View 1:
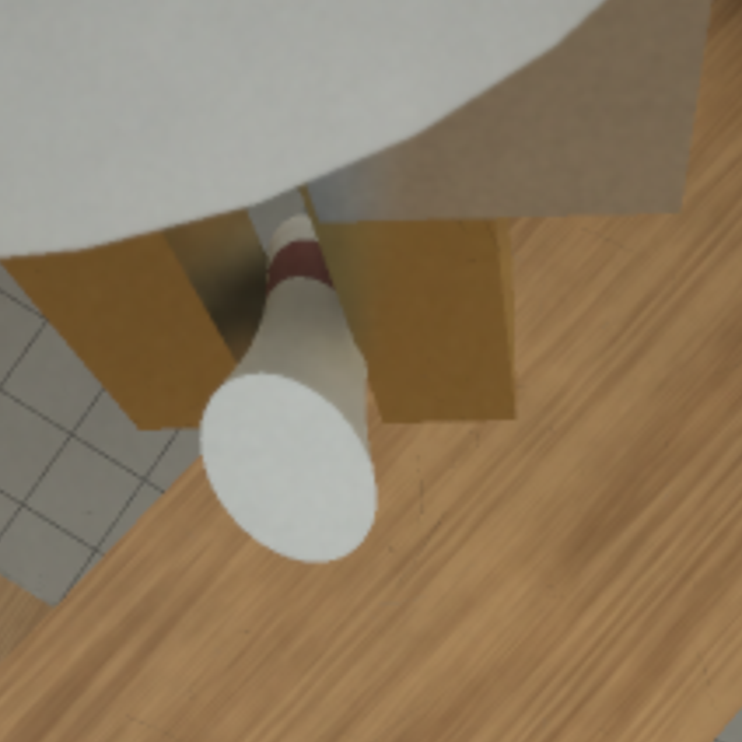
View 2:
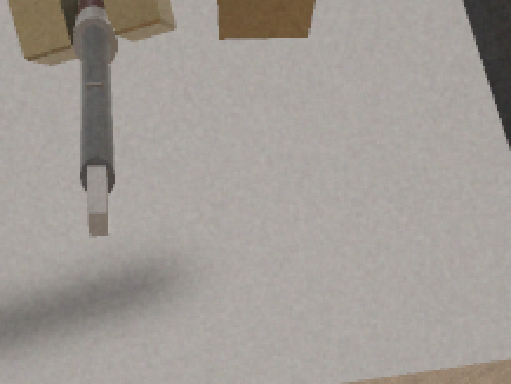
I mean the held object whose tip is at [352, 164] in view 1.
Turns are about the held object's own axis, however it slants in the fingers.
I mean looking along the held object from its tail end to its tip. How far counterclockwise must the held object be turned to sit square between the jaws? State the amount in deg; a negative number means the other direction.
-21

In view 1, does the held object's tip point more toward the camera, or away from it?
Away
